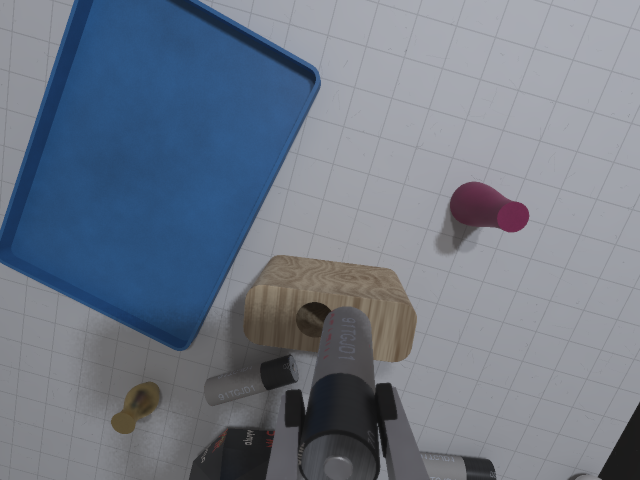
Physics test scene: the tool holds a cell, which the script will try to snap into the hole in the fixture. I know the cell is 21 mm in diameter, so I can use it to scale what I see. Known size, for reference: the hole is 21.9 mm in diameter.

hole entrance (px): [314, 320]
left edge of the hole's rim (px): [295, 318]
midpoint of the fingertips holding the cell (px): [339, 397]
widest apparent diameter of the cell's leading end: 48 px
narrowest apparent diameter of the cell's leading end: 43 px
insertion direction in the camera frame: [0.05, -0.22, 0.97]
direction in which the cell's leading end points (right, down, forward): [0.11, -0.26, 0.96]
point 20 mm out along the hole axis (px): [312, 336]
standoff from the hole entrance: 43.7 mm
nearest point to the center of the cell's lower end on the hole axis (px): [308, 362]
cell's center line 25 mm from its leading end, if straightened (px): [348, 358]
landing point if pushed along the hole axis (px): [345, 291]
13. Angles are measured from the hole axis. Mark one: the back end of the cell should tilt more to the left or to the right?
right
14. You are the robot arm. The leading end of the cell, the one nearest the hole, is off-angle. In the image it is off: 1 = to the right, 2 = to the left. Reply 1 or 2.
1
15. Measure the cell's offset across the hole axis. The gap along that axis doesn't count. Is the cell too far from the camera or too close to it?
Too close to the camera, by 18.1 mm.
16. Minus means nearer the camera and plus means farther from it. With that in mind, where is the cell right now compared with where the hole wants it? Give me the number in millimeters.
-18.1 mm
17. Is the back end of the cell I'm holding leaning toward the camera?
No.
